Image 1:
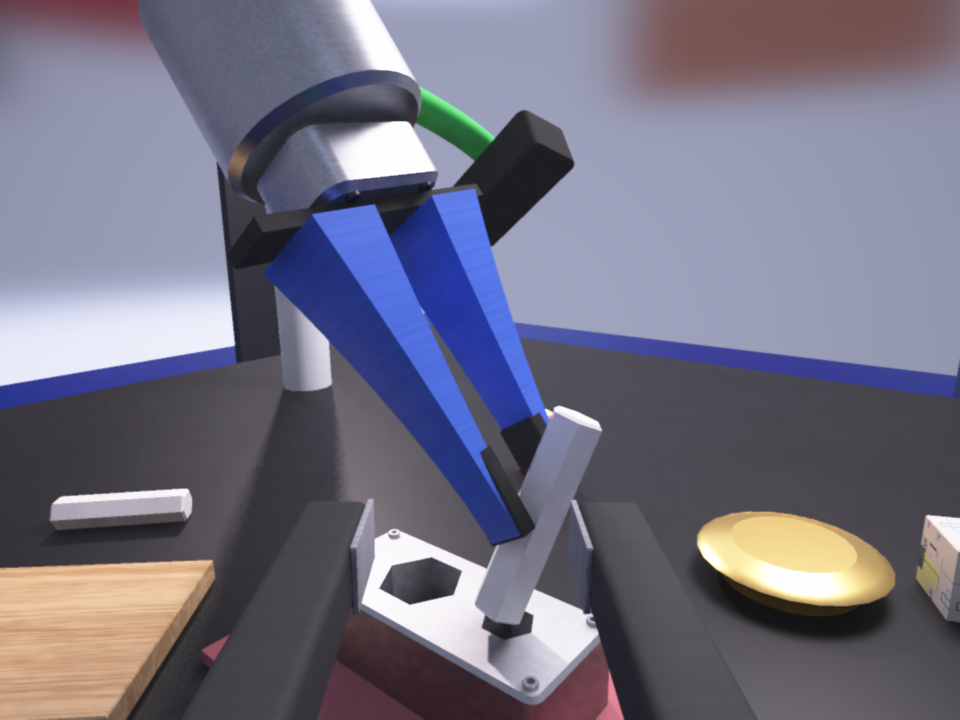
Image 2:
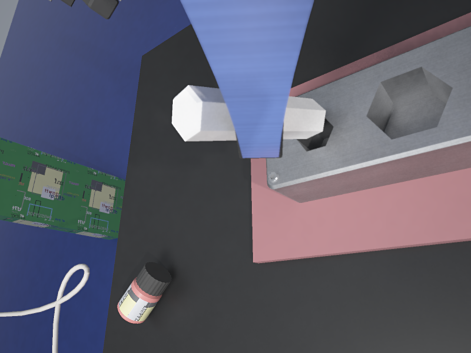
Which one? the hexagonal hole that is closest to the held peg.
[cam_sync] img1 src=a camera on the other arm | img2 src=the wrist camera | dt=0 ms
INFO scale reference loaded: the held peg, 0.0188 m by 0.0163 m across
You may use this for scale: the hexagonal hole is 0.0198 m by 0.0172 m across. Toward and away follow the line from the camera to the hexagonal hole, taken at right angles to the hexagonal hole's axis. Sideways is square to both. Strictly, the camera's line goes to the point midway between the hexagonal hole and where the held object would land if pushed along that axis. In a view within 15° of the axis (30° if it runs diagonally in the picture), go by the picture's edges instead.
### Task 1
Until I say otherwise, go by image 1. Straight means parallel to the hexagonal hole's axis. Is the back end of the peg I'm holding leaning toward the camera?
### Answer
No.
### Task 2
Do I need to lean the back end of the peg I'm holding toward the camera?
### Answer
Yes.
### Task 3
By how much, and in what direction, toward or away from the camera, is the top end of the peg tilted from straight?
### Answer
8° away from the camera
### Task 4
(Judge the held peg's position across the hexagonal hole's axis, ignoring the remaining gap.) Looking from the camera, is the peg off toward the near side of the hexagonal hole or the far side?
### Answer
Near side
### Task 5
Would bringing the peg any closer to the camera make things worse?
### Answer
Yes
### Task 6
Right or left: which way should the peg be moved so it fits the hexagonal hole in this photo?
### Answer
right
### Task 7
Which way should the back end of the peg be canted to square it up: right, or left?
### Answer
It should be canted left.
